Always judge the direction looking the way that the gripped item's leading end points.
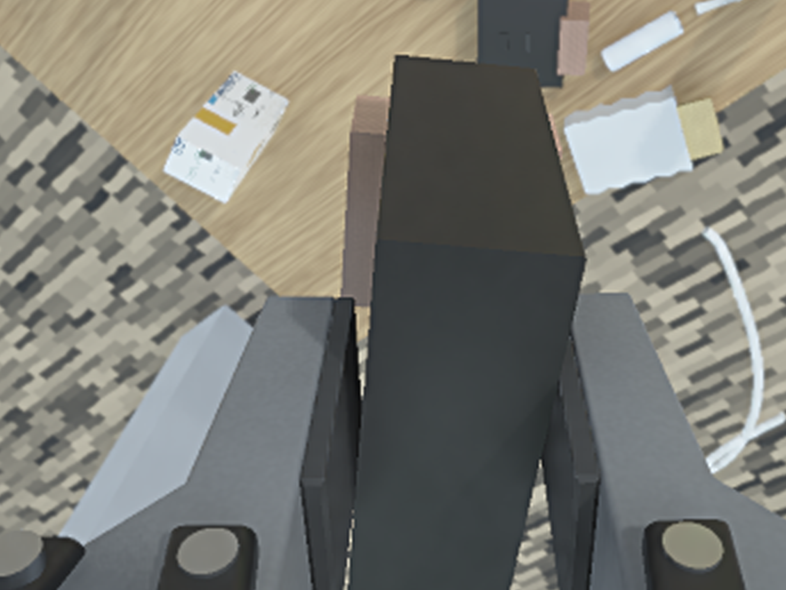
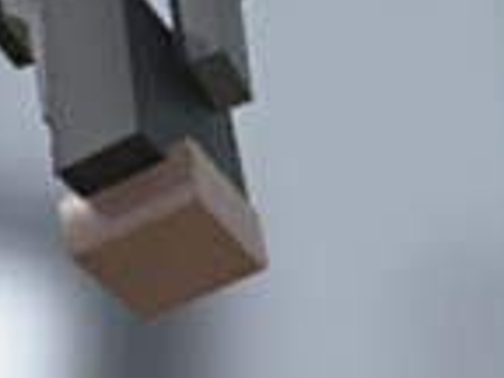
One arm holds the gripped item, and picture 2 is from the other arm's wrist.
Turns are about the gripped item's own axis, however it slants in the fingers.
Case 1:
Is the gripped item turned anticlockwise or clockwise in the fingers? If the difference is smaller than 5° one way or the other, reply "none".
clockwise
